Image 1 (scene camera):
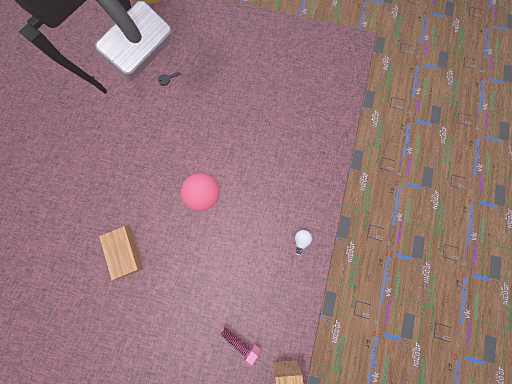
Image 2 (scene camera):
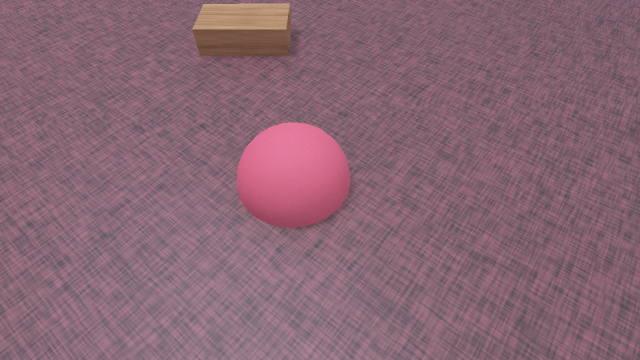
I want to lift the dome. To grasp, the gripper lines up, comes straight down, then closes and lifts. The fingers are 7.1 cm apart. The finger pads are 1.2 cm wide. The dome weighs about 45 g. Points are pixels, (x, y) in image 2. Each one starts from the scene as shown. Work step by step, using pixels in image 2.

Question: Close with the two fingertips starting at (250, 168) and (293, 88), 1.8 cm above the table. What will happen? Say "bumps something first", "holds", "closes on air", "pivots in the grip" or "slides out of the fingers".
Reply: Way in: a finger hits the dome at (258, 159).
Answer: bumps something first

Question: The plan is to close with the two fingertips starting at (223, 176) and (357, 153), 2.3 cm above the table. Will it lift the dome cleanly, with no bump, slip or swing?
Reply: Way in: clear.
The fingers overlap it by 1.0 cm from their tips.
They meet a corner or a slope.
That's too steep for friction to hold.
Answer: No.
